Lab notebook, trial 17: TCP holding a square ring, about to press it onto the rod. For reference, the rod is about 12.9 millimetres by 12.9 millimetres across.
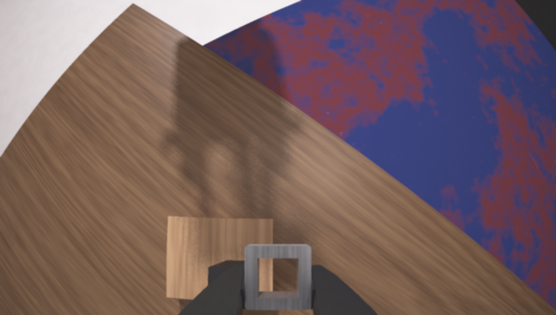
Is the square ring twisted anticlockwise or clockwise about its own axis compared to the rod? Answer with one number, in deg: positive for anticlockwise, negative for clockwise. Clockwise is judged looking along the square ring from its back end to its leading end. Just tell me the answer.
0.0
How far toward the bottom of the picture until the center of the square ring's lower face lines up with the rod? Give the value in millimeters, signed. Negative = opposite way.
5.3
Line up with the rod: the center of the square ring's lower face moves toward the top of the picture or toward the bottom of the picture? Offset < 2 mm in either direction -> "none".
down
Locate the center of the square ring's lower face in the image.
[278, 273]
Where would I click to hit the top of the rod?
[224, 284]
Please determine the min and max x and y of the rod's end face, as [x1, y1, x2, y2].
[208, 267, 240, 300]
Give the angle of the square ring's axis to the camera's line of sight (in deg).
7.9°
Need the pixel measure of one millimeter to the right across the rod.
2.6
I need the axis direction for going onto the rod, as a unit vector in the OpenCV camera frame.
[-0.03, 0.27, 0.96]
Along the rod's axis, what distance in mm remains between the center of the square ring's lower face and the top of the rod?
Hard to tell when looking along the axis: about 5 to 19 mm. A side view would help.
